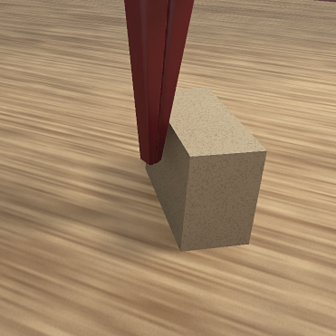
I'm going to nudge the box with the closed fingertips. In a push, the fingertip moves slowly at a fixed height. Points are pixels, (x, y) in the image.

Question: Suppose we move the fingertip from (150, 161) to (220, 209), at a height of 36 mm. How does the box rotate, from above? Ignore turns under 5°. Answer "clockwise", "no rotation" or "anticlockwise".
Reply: anticlockwise
